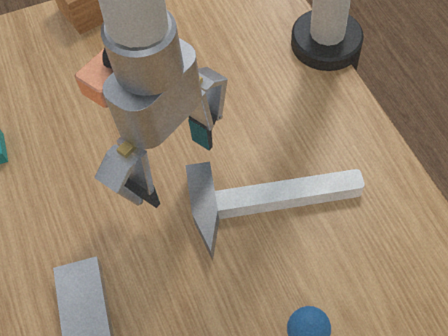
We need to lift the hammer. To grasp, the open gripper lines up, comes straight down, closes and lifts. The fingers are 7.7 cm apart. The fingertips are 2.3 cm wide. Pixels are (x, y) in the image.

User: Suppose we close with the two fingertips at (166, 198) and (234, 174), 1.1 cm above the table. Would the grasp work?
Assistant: Yes
